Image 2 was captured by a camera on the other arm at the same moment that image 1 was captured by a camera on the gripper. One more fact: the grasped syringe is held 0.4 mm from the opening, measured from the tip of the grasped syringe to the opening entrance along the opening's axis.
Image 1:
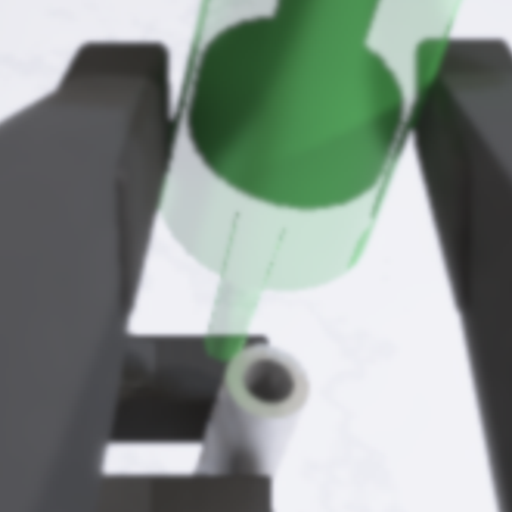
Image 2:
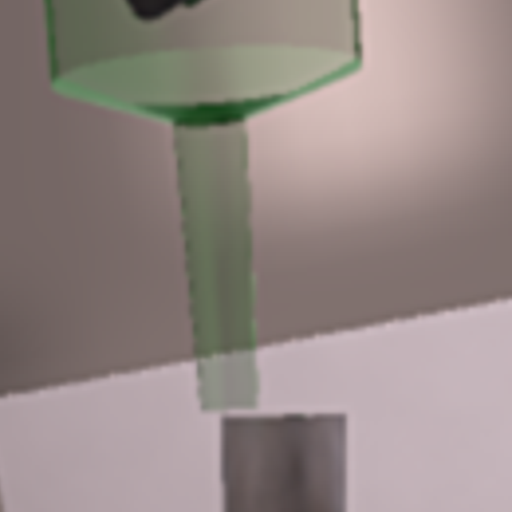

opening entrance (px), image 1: (268, 381)
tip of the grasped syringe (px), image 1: (222, 345)
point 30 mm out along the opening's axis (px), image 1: (333, 206)
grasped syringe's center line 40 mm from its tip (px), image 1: (303, 81)
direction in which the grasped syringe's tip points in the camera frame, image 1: [-0.19, 0.71, 0.67]
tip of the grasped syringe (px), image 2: (229, 410)
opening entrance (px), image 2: (282, 414)
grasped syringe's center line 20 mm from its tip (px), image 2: (210, 123)
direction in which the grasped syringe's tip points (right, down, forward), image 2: [0.07, 0.99, 0.12]
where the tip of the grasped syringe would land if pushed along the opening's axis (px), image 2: (230, 416)
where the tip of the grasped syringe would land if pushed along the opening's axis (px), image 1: (222, 347)

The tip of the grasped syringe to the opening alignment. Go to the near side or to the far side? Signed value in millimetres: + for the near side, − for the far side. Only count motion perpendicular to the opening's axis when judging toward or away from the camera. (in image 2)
-5.1

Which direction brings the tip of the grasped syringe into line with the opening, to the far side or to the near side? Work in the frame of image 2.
far side

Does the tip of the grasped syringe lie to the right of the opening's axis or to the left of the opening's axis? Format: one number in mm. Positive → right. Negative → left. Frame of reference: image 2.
-3.8

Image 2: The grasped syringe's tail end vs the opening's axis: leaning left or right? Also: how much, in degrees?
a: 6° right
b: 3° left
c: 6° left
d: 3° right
b

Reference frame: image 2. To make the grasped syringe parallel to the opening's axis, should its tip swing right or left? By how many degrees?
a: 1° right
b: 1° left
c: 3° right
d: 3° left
d

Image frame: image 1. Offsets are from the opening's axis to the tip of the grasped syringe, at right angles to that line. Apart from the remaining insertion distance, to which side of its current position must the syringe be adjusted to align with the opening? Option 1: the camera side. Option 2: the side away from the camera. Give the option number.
1

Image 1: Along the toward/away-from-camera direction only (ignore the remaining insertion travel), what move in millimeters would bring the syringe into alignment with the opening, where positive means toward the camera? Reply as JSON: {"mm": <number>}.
{"mm": 2.1}
